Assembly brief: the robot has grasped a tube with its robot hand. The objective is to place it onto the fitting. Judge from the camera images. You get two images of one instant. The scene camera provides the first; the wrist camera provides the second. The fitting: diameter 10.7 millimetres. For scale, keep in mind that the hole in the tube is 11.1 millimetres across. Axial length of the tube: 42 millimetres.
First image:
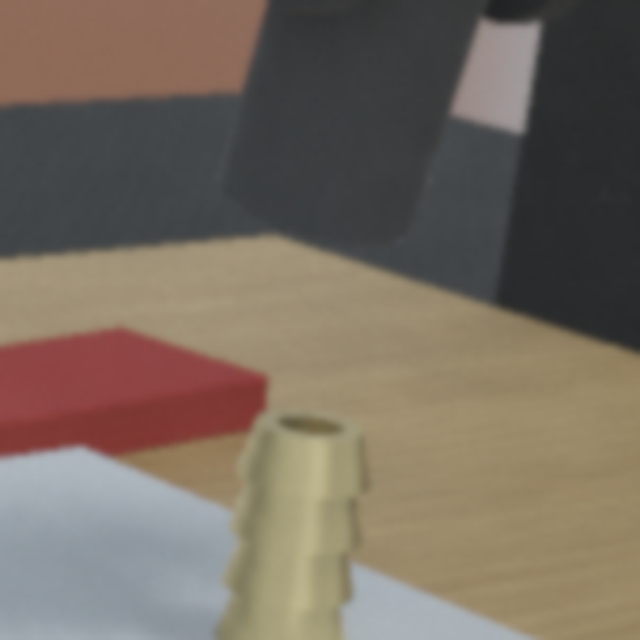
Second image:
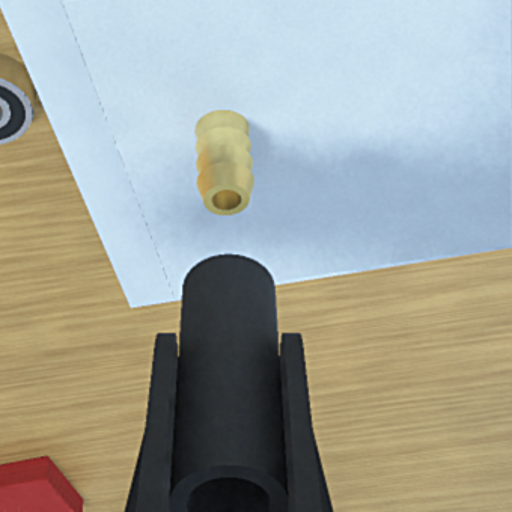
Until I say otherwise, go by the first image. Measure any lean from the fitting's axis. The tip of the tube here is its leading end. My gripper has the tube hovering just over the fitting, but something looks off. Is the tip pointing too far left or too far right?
Too far left.

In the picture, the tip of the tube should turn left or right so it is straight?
right

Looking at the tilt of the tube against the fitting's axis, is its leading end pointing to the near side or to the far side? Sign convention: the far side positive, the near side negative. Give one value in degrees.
+8

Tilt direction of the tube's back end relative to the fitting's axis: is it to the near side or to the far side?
Near side

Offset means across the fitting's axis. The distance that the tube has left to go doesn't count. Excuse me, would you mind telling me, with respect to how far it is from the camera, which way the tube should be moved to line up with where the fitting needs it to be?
Nearer the camera

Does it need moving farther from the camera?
No.
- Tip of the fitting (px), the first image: (310, 425)
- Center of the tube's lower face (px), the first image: (314, 204)
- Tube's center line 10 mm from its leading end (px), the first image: (351, 81)
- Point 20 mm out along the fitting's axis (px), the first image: (346, 169)
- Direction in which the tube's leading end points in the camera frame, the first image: [-0.19, 0.84, 0.51]
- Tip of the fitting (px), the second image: (226, 200)
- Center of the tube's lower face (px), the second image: (228, 289)
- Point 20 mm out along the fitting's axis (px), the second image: (232, 291)
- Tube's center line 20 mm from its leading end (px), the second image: (228, 379)
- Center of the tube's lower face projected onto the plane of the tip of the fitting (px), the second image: (224, 215)
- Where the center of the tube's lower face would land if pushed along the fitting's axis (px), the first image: (285, 410)

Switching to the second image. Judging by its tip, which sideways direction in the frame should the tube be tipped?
Left

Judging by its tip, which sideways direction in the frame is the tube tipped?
Right
